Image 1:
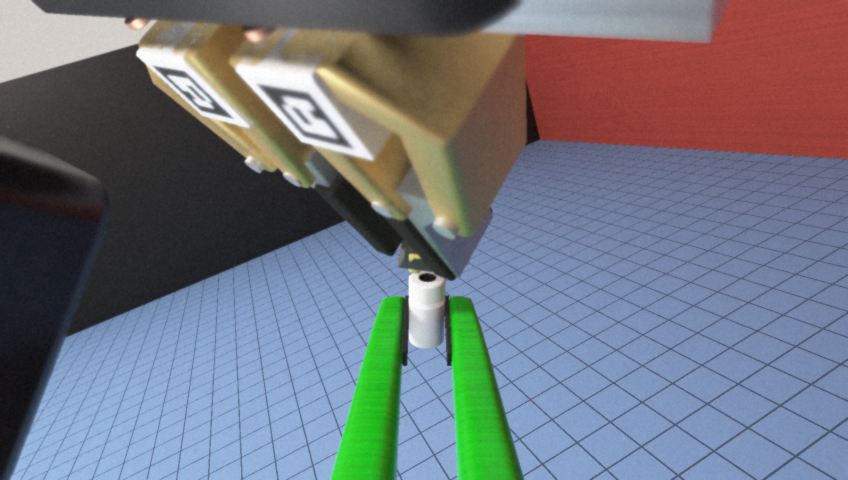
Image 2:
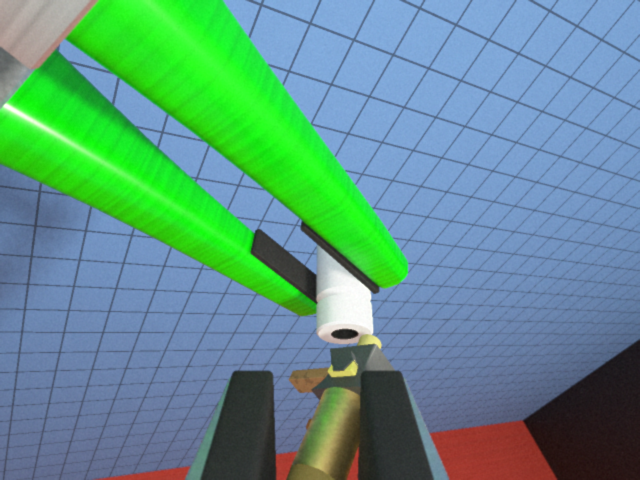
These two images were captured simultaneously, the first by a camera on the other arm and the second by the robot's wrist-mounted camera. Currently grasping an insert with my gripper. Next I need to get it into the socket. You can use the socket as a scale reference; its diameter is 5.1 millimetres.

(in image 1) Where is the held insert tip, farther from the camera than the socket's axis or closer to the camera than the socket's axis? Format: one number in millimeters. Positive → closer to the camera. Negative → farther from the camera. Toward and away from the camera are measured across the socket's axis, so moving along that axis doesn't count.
-3.2
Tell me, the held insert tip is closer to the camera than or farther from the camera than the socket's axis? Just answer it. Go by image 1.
farther
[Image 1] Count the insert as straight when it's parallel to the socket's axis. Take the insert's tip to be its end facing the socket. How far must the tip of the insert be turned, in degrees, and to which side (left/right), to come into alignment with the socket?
8 degrees, right
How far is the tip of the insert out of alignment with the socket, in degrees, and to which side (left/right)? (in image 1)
8 degrees, left
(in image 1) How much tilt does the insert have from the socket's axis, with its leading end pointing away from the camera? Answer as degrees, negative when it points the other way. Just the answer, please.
26
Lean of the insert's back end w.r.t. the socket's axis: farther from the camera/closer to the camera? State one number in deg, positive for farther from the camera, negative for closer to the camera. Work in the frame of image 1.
-26
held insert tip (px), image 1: (414, 267)
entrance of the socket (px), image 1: (427, 277)
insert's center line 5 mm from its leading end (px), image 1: (416, 258)
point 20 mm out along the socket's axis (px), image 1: (428, 216)
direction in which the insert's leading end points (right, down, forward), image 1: [-0.14, 0.62, 0.77]
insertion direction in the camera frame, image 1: [-0.01, 0.90, 0.43]
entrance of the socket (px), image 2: (344, 334)
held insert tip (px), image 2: (370, 341)
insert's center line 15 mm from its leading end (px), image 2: (345, 406)
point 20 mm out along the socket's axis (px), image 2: (348, 441)
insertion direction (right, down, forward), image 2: [0.00, -0.84, 0.54]
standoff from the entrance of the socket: 1.5 mm
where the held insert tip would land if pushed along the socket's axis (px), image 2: (370, 334)
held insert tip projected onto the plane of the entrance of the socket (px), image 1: (414, 272)
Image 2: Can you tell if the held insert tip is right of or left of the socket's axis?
right
